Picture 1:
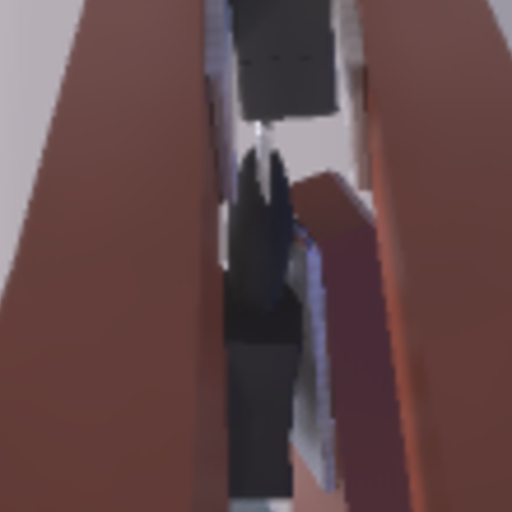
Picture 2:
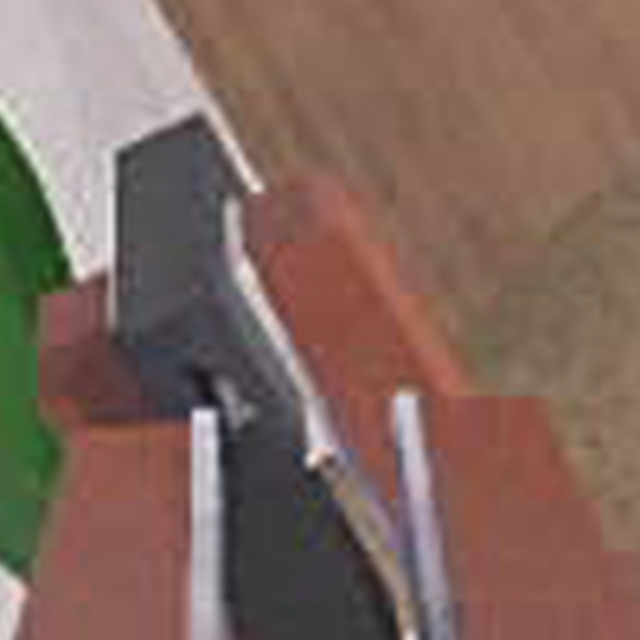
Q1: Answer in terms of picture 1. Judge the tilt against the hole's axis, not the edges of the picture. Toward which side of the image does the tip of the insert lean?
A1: Right
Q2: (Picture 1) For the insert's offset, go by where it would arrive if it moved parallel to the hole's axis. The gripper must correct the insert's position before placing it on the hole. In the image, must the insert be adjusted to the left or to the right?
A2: To the right
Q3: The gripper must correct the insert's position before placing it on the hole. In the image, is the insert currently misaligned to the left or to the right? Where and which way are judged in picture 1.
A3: To the left
